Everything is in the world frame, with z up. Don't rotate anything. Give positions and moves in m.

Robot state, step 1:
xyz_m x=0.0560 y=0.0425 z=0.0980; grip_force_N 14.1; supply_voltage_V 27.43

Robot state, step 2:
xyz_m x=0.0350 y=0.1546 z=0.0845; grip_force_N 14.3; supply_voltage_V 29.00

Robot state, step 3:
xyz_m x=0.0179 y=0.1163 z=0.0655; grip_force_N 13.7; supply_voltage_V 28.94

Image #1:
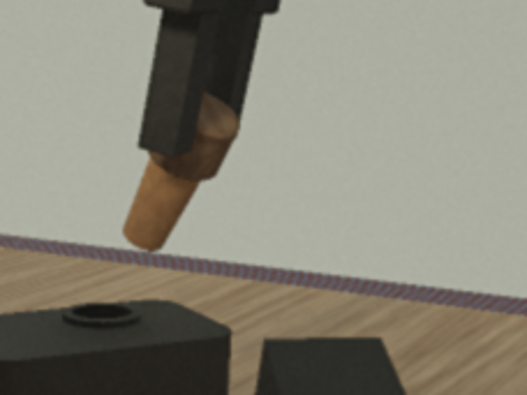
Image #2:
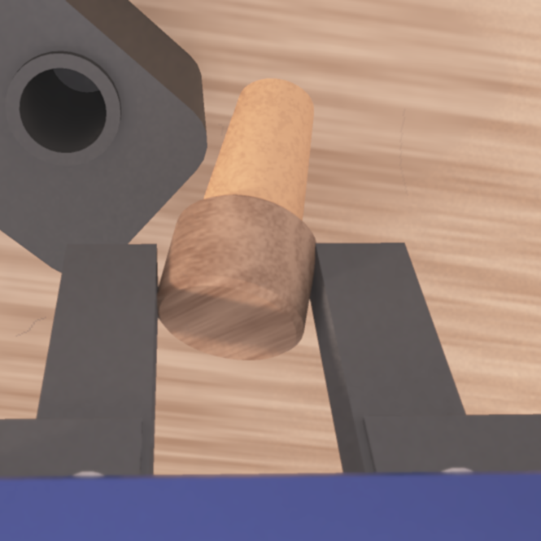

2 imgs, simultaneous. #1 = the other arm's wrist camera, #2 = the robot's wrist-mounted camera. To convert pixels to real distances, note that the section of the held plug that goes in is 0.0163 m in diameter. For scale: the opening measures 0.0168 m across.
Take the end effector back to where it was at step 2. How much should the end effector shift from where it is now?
x=0.0171 y=0.0383 z=0.0190
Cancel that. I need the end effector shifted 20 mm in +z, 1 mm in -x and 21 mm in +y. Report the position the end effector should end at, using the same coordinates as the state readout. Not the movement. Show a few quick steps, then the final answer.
Now at x=0.0179 y=0.1163 z=0.0655
Move by x=-0.0010 y=0.0210 z=0.0200
x: 0.0179 - 0.0010 = 0.0169
y: 0.1163 + 0.0210 = 0.1373
z: 0.0655 + 0.0200 = 0.0855
=> x=0.0169 y=0.1373 z=0.0855
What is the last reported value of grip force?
13.7 N
